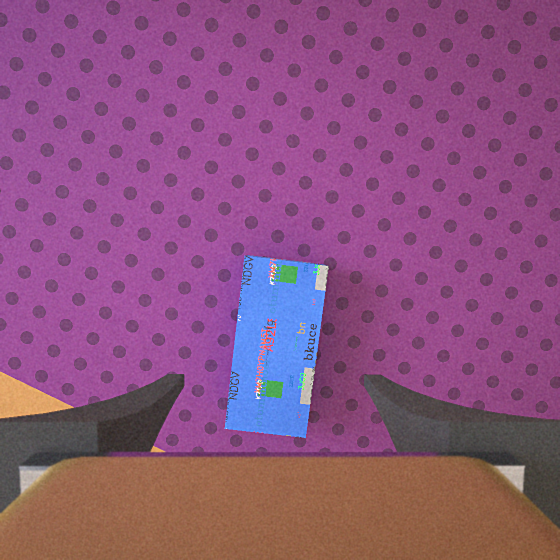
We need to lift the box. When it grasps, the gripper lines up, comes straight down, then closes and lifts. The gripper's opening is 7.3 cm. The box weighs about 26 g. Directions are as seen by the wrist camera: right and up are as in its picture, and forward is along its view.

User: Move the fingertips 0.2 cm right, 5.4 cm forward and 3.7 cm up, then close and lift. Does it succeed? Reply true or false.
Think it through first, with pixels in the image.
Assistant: Open fingertips: [213, 286] and [346, 287]
Their height above the table: 1.4 cm
Way in: clear.
The fingers overlap it by 1.1 cm from their tips.
Width at the pads: 4.4 cm
Once gripped, the pads press on it about 5° from head-on.
Weight: about 26 g
Center of mass: [275, 342], 3.2 cm horizontally from the middle of where it's gripped
The pads can hold that.
Answer: true

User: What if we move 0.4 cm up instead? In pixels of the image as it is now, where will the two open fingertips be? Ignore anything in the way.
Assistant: [184, 370] and [364, 370]

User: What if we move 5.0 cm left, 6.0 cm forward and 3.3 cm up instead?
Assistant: [123, 293] and [252, 293]

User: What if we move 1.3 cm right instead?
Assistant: [215, 379] and [395, 380]
